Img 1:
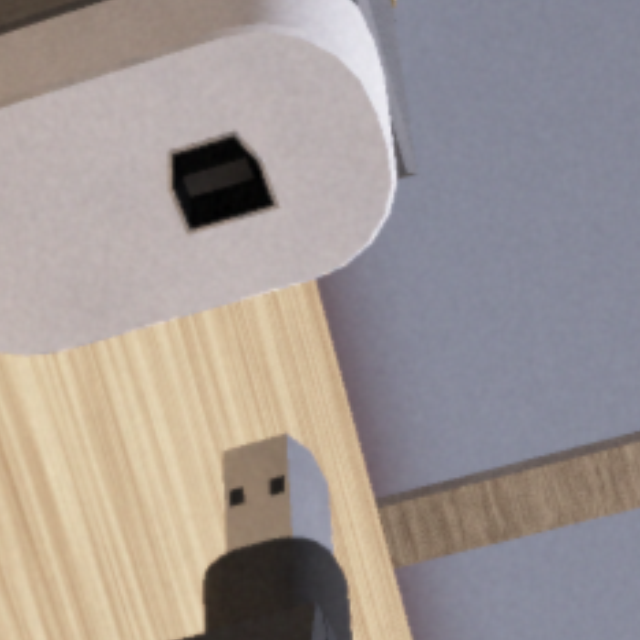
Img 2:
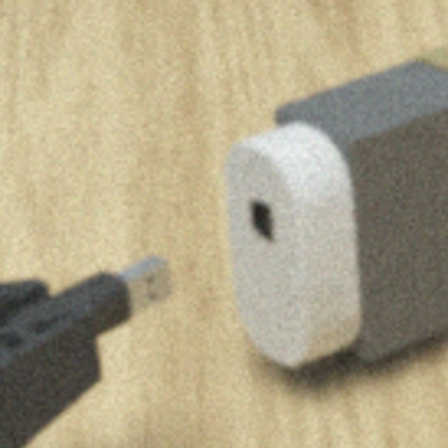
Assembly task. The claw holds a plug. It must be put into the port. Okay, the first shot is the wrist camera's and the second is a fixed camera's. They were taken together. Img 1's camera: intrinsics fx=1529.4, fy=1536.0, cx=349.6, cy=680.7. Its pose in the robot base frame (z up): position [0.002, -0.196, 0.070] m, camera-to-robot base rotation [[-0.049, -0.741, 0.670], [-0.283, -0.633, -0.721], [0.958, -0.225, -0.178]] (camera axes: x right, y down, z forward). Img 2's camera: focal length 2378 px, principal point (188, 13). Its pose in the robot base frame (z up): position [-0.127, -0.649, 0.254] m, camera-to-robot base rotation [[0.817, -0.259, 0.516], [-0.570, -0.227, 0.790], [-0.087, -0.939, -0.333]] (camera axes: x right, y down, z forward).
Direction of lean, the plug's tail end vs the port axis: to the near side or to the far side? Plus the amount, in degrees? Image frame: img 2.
near side, 6 degrees
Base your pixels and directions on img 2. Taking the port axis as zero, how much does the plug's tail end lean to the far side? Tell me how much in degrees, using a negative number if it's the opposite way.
-6
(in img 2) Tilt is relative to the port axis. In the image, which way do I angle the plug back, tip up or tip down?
Tip down
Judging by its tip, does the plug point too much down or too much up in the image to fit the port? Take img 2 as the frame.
up
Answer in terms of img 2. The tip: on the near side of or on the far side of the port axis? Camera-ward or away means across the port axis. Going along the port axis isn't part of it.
near side
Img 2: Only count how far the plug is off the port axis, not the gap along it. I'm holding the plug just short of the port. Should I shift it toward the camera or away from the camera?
I should shift it away from the camera.
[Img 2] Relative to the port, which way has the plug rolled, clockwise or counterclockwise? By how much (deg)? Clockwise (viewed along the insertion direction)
counterclockwise, 2 degrees
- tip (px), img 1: (270, 467)
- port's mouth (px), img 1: (218, 182)
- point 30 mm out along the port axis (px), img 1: (214, 373)
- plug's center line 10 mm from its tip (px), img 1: (274, 558)
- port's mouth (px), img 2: (261, 219)
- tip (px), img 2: (160, 273)
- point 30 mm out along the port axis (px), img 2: (145, 263)
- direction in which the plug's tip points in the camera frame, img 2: [0.73, -0.31, 0.61]
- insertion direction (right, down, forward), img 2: [0.82, -0.26, 0.52]
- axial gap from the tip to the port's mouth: 32.3 mm
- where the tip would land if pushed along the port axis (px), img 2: (286, 224)
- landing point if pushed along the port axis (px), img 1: (265, 256)
